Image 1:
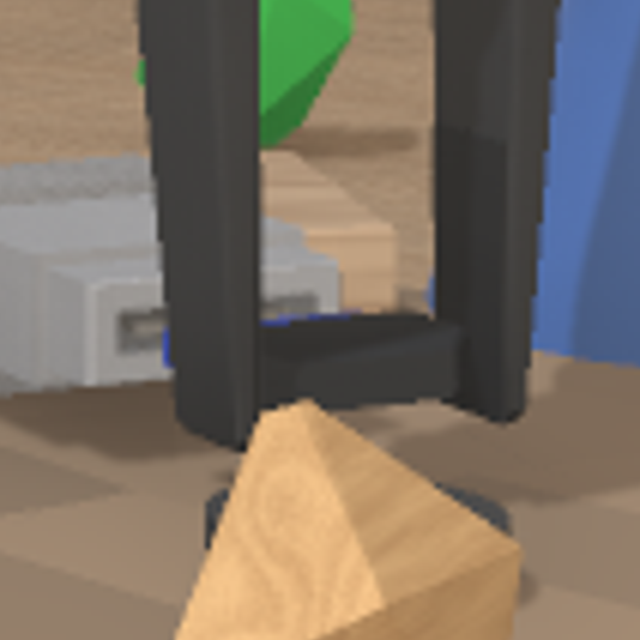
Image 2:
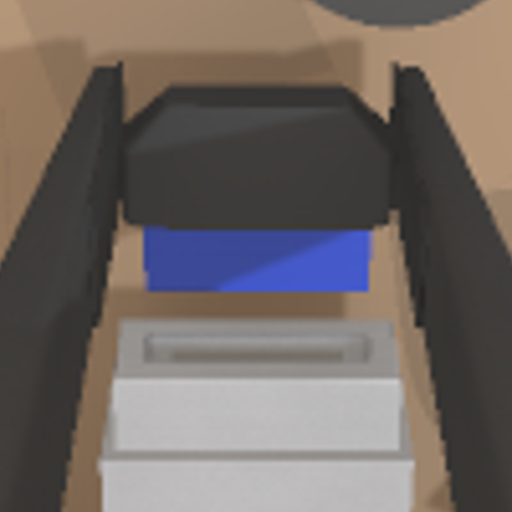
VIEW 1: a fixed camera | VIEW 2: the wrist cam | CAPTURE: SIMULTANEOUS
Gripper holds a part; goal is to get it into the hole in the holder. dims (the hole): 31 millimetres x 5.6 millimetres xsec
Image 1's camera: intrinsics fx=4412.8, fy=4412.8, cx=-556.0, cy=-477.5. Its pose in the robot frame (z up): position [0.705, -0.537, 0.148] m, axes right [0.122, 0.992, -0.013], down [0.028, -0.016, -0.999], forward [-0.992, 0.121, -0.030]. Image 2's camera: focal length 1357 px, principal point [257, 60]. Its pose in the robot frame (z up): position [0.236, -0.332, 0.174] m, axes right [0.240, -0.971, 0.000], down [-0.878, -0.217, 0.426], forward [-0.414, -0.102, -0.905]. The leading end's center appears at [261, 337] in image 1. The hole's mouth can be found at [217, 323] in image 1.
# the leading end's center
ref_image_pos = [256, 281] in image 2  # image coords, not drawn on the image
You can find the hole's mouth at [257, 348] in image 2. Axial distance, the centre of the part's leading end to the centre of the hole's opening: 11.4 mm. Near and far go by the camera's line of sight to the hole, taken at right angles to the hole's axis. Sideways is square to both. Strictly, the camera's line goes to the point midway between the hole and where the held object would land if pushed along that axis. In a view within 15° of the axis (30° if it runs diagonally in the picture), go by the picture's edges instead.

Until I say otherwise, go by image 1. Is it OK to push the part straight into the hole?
Yes. It's lined up and straight, so push it straight in.
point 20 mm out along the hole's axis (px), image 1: [295, 352]
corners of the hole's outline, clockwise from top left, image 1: [117, 312], [314, 293], [314, 333], [117, 353]
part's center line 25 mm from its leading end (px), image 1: [362, 376]
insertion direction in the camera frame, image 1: [-0.36, -0.02, 0.93]
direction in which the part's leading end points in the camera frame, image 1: [-0.35, -0.03, 0.94]
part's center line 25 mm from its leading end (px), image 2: [258, 120]
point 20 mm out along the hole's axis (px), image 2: [257, 227]
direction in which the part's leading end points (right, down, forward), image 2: [-0.01, 0.91, 0.42]
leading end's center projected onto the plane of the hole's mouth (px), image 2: [256, 349]
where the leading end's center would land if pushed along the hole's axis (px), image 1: [217, 321]
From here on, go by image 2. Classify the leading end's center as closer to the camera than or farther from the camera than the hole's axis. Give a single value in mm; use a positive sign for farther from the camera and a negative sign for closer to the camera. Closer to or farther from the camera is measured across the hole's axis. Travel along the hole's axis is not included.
0
